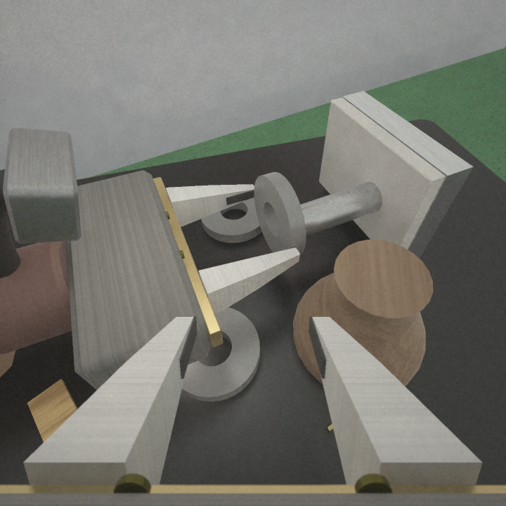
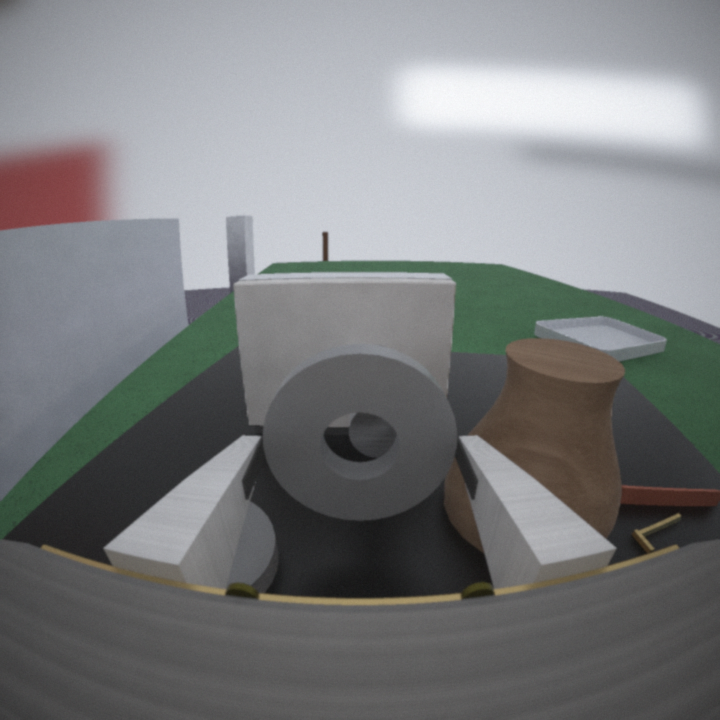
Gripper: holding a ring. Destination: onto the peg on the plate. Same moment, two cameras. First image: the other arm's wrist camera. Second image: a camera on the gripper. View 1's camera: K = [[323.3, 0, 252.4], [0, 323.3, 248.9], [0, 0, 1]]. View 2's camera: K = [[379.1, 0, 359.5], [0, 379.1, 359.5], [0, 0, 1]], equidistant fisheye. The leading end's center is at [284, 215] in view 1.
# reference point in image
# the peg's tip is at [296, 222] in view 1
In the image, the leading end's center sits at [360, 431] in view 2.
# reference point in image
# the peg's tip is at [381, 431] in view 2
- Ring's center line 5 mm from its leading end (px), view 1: [277, 217]
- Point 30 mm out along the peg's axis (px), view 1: [255, 237]
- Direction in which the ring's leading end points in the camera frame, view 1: [0.92, -0.30, 0.25]
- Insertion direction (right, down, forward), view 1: [0.92, -0.32, 0.22]
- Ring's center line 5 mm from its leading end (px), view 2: [360, 439]
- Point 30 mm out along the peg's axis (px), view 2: [386, 489]
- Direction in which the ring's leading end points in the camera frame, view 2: [0.00, -0.32, 0.95]
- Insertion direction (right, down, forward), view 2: [0.00, -0.35, 0.94]
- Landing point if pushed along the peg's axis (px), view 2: [360, 423]
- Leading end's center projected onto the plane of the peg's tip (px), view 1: [291, 212]
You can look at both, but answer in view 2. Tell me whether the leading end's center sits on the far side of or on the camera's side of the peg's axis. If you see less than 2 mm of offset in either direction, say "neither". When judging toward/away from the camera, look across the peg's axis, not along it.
Camera's side
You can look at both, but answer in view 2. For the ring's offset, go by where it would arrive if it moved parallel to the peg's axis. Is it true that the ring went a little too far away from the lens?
No
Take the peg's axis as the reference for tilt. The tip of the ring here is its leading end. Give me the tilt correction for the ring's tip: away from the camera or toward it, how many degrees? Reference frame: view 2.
Toward the camera, 2°
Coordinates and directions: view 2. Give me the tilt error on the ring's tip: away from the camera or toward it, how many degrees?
Away from the camera, 2°
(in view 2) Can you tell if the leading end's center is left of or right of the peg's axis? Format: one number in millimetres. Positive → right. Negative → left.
-6.9
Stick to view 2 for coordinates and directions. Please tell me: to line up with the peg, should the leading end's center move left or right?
Right
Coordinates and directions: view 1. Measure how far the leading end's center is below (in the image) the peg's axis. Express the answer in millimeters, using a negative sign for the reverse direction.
-7.4
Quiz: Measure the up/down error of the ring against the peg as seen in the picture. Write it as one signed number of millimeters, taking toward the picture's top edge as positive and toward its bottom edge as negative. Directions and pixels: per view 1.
+7.4 mm
